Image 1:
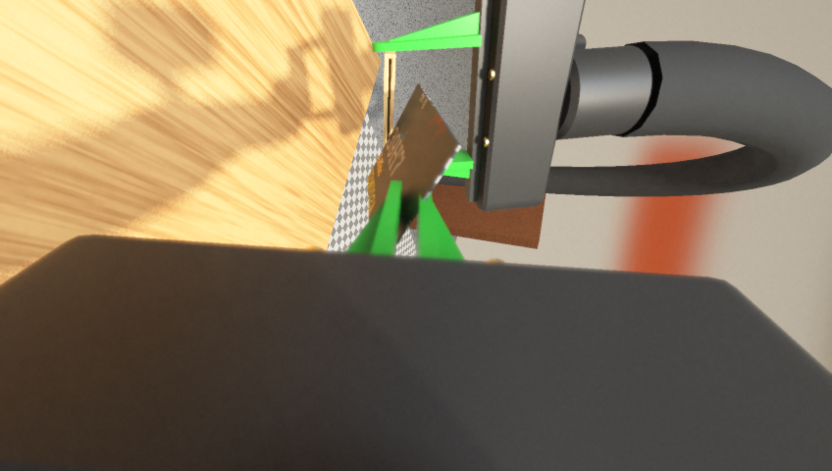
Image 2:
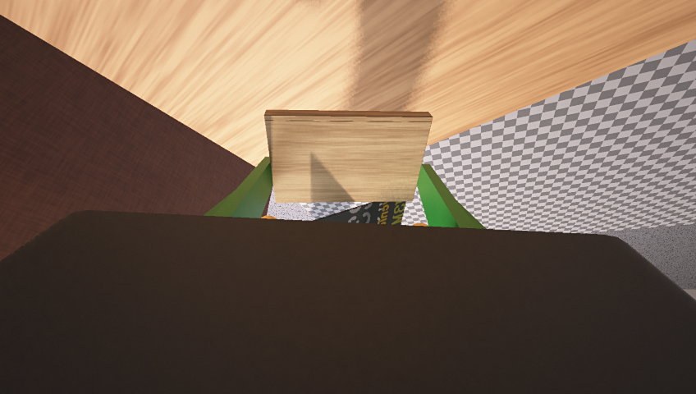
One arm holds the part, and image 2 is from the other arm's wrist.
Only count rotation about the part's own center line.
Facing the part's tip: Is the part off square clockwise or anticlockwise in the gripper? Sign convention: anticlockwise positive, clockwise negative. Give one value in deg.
26
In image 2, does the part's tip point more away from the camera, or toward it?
toward
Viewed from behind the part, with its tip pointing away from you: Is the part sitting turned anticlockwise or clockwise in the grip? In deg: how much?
clockwise, 26 deg
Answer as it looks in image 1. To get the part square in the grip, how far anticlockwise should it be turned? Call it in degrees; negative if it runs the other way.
26
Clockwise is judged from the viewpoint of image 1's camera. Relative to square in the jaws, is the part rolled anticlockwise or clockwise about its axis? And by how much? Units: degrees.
clockwise, 26 deg
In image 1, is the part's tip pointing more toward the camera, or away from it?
away
